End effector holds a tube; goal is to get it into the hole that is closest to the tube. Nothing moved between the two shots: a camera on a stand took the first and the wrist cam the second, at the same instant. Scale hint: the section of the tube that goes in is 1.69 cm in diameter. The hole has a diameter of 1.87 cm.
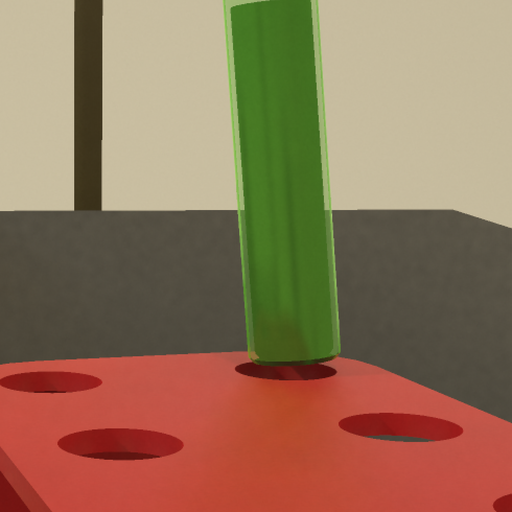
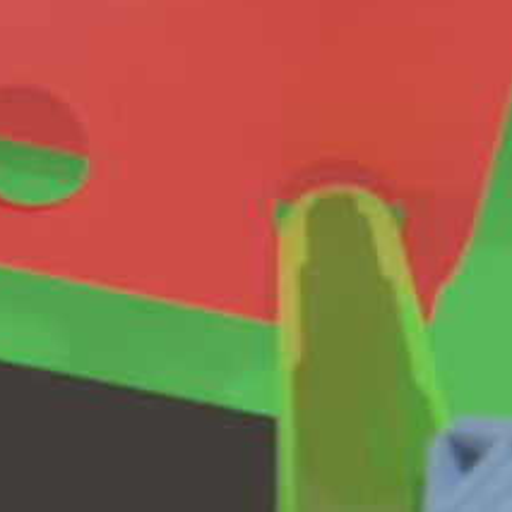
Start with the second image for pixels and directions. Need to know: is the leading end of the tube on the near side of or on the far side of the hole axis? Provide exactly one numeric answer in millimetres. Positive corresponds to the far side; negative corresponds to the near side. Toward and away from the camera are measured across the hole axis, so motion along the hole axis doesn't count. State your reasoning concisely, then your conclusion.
The second image: tip at (338, 240), hole at (337, 220)
The first image: tip at (294, 359), hole at (285, 370)
Let g be the gap along the axis, d the offset away from the second image's camera, and s the offset to the right in the second image
s ≈ 0.6 mm
In the second image it looks 2.7 mm out along the axis: 0.35 g + 0.94 d = 2.7
In the first image it looks 2.1 mm out along the axis: 0.98 g + 0.1 d + 0.17 s = 2.1
Solving: g = 1.8 mm, d = 2.2 mm
Answer: +2.2
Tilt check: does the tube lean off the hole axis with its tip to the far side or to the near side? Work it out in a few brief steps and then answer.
If it were straight, the tube would be seen about 21° from end-on
It's seen about 18° from end-on
Its rear end leans 21 - 18 = 3° to the near side, so its tip points to the far side
Answer: Far side
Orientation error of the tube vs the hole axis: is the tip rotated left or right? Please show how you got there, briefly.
Tip at (338, 240)
50 mm back along its center line: (356, 379)
If it were straight, that would be at (319, 402)
The difference has a component of 33.6 px right
At about 9.24 px/mm, that's 33.6 / 9.24 = 3.6 mm
Its rear end leans asin(3.6 / 50) = 4° that way, so its tip points left
Answer: Left
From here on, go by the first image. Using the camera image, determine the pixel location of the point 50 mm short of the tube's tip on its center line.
(276, 88)
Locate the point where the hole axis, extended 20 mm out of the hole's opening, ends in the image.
(288, 263)
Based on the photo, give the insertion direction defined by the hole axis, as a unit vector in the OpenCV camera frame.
[0.01, 0.99, 0.16]
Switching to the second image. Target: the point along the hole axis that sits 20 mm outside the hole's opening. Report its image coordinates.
(330, 273)
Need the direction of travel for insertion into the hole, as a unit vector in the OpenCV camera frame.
[-0.02, -0.38, 0.92]
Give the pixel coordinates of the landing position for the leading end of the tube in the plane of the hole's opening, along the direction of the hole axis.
(339, 235)
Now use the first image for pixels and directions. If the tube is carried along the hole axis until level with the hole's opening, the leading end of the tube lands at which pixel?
(294, 368)
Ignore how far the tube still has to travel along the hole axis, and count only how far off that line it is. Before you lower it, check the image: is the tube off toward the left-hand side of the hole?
No
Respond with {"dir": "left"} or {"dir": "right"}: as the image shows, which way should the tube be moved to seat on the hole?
{"dir": "left"}
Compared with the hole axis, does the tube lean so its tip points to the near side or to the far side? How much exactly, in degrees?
Near side, 2°
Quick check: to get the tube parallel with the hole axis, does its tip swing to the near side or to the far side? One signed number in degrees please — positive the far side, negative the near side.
+2
